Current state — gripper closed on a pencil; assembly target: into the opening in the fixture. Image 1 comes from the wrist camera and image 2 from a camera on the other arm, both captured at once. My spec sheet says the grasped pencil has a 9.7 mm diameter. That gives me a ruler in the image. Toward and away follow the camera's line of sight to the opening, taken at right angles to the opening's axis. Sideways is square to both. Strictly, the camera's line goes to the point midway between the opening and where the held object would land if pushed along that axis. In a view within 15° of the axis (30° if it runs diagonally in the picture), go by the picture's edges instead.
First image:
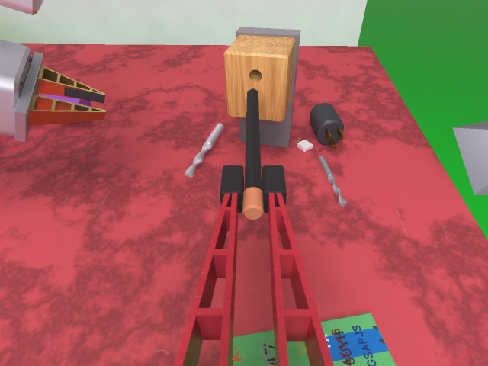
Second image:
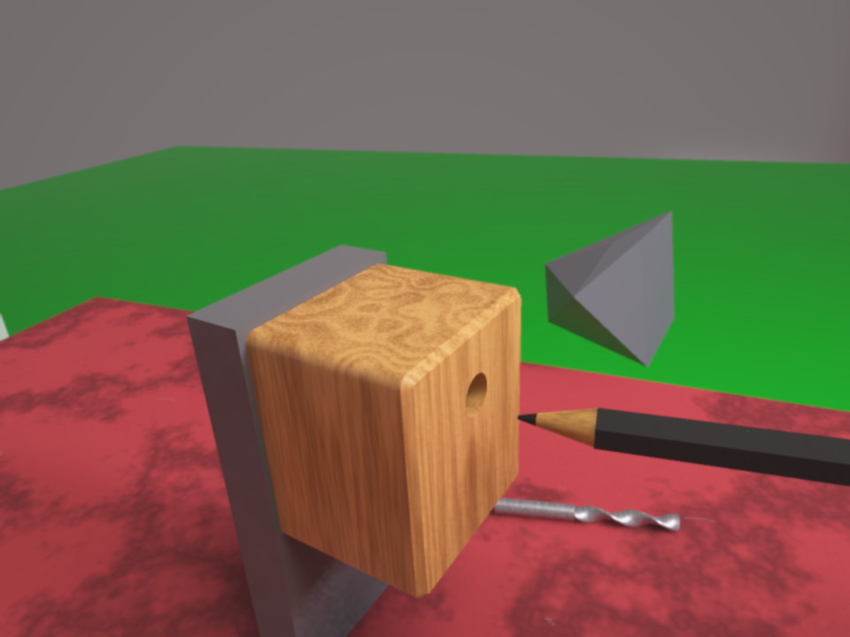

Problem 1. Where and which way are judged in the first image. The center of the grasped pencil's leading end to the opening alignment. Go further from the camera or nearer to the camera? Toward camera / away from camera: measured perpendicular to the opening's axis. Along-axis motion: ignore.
nearer
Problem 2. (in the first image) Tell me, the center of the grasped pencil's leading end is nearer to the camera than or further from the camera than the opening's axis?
further
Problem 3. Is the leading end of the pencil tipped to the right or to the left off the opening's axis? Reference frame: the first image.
left
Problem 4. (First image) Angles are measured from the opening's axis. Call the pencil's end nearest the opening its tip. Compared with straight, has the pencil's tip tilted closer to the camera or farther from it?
Farther from the camera.
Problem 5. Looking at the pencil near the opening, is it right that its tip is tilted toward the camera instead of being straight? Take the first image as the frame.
No
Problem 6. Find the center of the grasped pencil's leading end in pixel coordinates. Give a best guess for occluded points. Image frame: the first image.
[252, 84]
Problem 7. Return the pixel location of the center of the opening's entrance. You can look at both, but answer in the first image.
[255, 75]
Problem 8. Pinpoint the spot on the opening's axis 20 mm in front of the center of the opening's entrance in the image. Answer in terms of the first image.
[249, 86]
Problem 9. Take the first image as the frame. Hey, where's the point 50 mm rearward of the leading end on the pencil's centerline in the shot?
[252, 116]
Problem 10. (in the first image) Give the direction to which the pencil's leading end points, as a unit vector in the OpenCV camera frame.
[0.02, -0.67, 0.75]
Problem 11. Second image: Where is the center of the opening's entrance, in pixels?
[476, 394]
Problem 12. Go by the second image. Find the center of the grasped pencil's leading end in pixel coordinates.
[518, 417]
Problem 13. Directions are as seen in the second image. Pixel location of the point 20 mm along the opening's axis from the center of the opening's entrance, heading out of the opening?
[561, 418]
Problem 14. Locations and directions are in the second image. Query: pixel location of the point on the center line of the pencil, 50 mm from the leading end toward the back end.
[773, 452]
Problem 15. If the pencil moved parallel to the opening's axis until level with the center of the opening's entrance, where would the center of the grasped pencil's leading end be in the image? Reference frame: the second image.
[477, 405]
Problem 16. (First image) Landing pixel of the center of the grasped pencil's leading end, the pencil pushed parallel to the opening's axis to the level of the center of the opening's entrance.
[255, 79]
